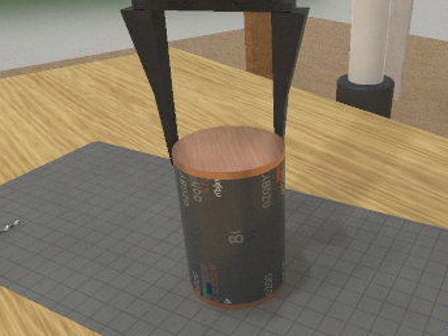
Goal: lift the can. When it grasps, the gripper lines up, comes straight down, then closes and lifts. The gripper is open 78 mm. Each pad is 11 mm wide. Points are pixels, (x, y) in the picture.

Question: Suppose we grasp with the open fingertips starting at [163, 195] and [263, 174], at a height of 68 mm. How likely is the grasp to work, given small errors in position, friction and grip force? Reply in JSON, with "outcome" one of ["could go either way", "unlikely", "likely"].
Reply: {"outcome": "could go either way"}
